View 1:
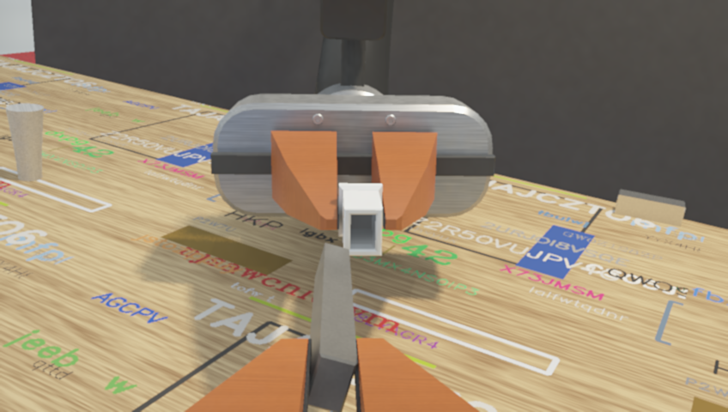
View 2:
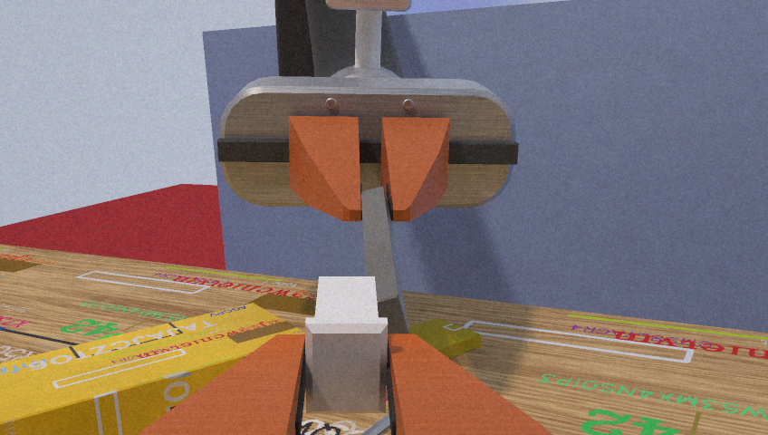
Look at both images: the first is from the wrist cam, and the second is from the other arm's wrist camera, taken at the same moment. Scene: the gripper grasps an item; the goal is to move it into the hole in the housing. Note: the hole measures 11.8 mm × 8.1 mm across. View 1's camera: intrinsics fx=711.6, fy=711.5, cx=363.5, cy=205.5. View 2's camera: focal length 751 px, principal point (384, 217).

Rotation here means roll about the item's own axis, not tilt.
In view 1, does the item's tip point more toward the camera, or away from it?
Away
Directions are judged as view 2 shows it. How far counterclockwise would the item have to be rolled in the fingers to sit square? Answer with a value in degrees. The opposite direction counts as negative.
-16
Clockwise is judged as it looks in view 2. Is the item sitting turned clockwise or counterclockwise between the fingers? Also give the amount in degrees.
Counterclockwise, 16°
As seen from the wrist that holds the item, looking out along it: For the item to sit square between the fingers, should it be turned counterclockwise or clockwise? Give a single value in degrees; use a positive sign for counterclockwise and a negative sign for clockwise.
16
